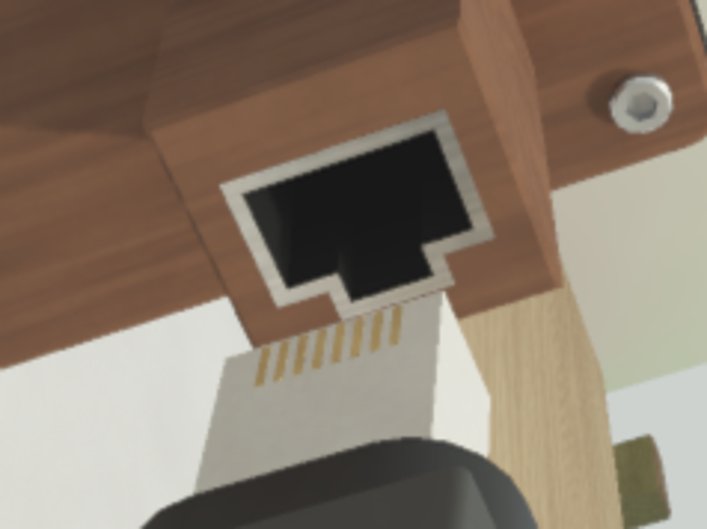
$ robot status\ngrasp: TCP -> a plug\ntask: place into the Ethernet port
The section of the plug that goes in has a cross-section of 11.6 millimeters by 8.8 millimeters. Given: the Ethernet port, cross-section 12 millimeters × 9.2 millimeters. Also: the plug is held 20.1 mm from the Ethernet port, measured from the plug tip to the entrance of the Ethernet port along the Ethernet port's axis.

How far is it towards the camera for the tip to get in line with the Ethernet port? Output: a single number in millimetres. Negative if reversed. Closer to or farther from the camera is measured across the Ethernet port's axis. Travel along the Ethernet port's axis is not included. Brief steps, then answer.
Tip at [358, 375], Ethernet port at [358, 211]
Gap along the axis ≈ 20.1 mm
Pushed straight in, it lands at [362, 184]
Its miss has a component of 27.0 px towards the camera
Scale that way ≈ 15.14 px/mm
Offset = 27.0 / 15.14 = 1.8 mm
=> -1.8
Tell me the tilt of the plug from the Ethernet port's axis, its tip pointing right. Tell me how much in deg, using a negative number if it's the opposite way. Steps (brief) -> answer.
Tip at [358, 375]
10 mm back along its center line: [342, 494]
If it were straight, that would be at [355, 495]
The difference has a component of 13.1 px left
At about 21.8 px/mm, that's 13.1 / 21.8 = 0.6 mm
Its tail end leans asin(0.6 / 10) = 3° that way, so its tip points right
=> 3
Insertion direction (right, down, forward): [-0.01, -0.58, 0.82]
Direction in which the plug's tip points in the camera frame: [0.05, -0.57, 0.82]
